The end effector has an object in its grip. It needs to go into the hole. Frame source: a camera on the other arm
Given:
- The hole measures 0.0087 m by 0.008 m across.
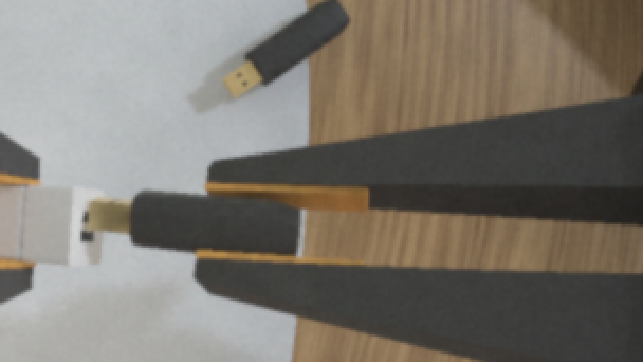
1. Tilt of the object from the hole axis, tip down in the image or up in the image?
up

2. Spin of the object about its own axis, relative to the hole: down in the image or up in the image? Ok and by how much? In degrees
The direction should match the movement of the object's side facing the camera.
Unclear from this view: probably between 5° down and 37° down. I'd look again from closer, or from another side.

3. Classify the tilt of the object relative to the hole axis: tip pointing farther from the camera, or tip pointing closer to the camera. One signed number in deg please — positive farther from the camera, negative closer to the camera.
-3

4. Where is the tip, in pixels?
(93, 212)

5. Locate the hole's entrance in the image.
(87, 227)

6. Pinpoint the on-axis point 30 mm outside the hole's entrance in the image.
(201, 233)

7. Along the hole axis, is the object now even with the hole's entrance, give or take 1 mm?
yes

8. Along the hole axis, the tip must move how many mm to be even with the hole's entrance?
0.7 mm

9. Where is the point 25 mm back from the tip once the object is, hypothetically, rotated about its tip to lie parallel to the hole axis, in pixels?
(187, 217)

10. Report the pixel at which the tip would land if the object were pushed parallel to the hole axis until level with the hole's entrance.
(90, 212)
